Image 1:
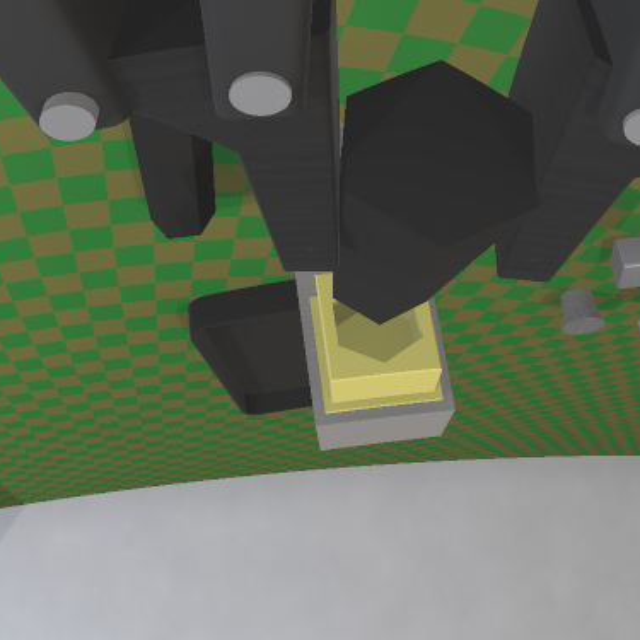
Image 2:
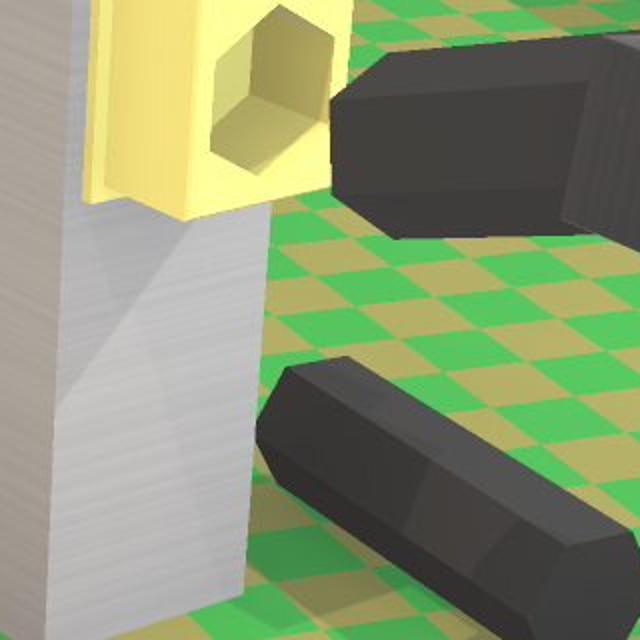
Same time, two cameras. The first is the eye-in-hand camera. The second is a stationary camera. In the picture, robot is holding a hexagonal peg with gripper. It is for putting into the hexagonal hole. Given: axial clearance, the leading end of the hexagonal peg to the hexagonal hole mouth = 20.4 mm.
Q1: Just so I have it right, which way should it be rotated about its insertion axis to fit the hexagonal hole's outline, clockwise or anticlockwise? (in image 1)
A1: Anticlockwise
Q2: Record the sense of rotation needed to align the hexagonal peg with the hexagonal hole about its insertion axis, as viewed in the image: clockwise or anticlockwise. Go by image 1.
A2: anticlockwise
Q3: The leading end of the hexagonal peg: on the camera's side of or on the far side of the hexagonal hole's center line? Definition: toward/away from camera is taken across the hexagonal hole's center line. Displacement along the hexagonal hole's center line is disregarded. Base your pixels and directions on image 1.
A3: Far side
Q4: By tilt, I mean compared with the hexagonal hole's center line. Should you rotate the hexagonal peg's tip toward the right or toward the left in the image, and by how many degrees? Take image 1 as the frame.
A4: Toward the right, 4°
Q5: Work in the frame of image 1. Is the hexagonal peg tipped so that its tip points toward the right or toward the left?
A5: Its tip points toward the left.
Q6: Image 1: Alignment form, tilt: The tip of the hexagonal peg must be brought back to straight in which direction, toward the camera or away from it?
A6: The tip must be brought back 18° toward the camera.
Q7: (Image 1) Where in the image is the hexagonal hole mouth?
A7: (377, 319)
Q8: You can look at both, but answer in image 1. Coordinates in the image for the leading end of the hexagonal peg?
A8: (380, 273)
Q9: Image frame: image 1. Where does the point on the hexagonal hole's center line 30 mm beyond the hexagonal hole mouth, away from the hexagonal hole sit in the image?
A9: (383, 252)
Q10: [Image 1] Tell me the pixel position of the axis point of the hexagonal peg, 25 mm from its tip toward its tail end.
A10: (394, 243)
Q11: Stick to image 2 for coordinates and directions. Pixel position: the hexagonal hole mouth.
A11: (272, 93)
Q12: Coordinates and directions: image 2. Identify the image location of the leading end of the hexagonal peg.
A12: (390, 146)
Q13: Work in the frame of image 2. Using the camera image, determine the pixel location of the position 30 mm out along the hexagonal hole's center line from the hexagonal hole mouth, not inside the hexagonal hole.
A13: (448, 162)
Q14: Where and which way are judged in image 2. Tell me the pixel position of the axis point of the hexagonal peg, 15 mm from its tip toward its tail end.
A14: (481, 141)
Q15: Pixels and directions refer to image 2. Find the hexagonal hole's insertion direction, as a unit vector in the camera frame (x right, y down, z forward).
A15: [-0.62, -0.36, 0.70]
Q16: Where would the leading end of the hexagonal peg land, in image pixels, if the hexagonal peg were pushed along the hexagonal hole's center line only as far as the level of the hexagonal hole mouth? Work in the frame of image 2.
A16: (272, 100)
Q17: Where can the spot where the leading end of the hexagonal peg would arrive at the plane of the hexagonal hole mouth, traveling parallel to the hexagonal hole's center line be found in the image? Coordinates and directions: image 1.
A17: (376, 316)
